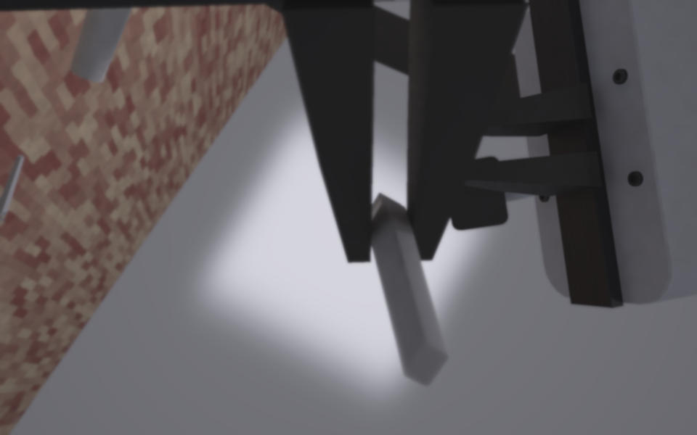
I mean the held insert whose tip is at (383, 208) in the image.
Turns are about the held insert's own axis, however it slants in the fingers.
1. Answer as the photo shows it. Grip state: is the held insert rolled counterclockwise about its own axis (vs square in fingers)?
No
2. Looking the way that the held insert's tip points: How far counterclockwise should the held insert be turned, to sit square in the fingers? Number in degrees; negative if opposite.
31
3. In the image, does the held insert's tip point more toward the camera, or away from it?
Away
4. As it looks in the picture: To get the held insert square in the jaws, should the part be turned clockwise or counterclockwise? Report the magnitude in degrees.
31° counterclockwise
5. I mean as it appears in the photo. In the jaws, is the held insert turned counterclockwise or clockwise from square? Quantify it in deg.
31° clockwise
